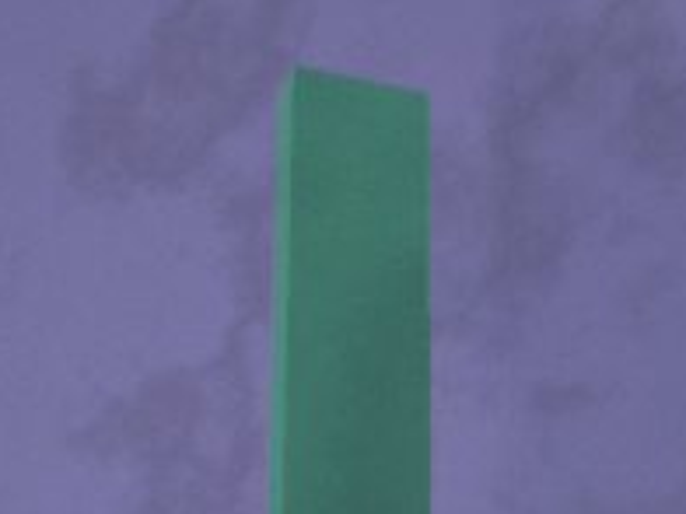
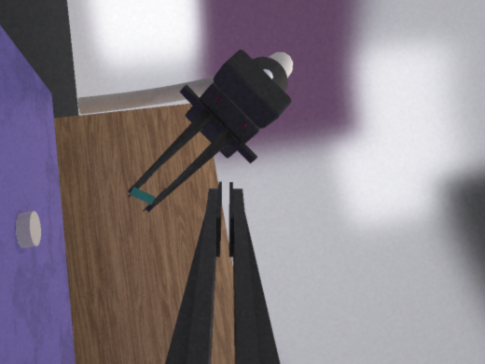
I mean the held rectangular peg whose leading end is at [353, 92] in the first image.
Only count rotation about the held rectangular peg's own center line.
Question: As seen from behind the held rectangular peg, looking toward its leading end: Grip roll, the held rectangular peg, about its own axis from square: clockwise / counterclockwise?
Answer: clockwise
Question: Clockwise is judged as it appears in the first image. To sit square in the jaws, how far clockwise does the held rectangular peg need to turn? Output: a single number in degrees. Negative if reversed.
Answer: -20
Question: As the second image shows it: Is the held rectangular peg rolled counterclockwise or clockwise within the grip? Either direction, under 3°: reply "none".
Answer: counterclockwise
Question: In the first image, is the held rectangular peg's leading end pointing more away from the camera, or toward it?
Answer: away
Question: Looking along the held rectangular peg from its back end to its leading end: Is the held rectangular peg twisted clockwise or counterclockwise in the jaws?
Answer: clockwise
